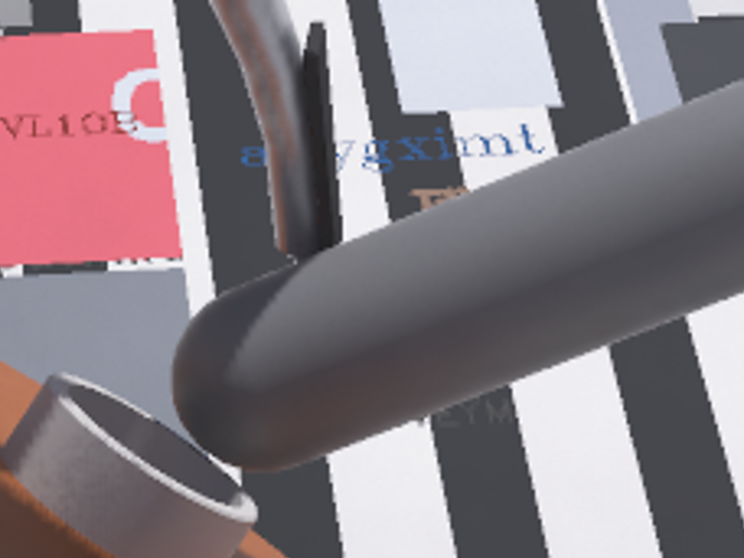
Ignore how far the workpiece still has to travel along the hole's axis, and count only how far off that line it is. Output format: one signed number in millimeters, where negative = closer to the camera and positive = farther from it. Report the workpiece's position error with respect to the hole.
16
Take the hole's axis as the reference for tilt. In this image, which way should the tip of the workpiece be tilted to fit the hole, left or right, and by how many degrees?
Right, 33.9 degrees
